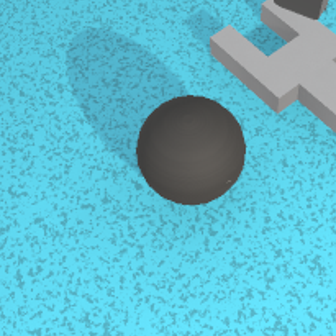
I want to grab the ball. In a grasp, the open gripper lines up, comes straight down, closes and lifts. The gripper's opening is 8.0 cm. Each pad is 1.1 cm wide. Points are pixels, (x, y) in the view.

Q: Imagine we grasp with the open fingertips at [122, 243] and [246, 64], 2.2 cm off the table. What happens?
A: It's held firmly, and lifts cleanly.
